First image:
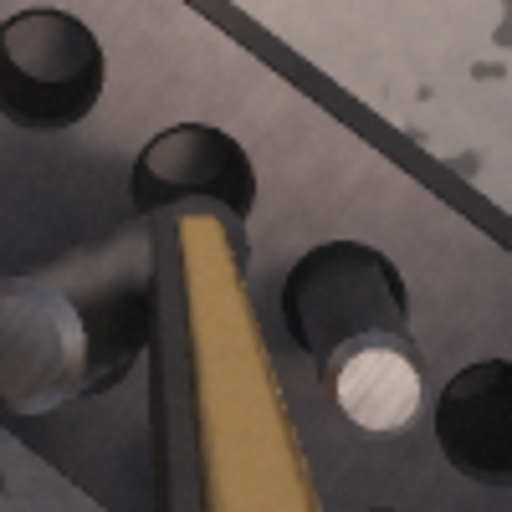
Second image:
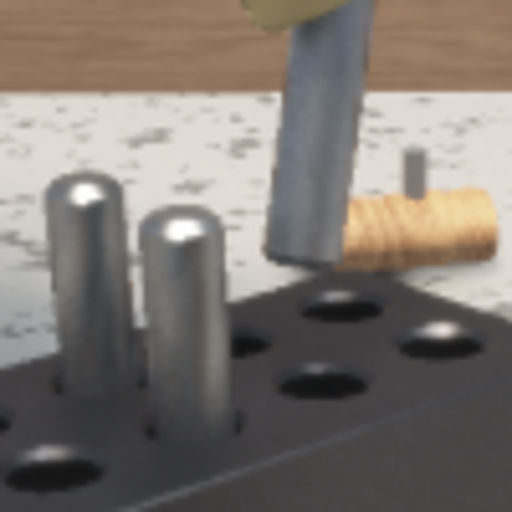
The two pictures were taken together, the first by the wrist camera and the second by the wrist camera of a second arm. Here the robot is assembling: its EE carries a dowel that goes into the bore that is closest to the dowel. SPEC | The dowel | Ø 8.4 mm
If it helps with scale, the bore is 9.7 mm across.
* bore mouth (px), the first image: (193, 185)
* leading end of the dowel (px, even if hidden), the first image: (204, 244)
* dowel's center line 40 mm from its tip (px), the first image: (29, 341)
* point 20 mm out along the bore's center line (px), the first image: (202, 245)
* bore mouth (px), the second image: (323, 381)
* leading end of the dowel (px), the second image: (300, 268)
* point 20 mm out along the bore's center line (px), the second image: (316, 198)
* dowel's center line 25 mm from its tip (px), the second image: (332, 23)
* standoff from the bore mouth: 12.7 mm
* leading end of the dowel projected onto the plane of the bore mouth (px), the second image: (304, 381)
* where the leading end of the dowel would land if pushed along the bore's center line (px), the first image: (198, 206)

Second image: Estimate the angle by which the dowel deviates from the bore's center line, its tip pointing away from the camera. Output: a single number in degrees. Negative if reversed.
-17.0

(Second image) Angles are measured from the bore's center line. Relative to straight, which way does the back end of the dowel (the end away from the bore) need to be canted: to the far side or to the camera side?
Camera side

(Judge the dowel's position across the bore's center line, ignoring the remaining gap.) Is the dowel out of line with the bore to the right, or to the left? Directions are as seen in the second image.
left

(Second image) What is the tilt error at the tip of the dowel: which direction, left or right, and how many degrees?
Left, 10.0°

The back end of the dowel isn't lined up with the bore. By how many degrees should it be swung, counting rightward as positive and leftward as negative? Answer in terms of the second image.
-10.0°
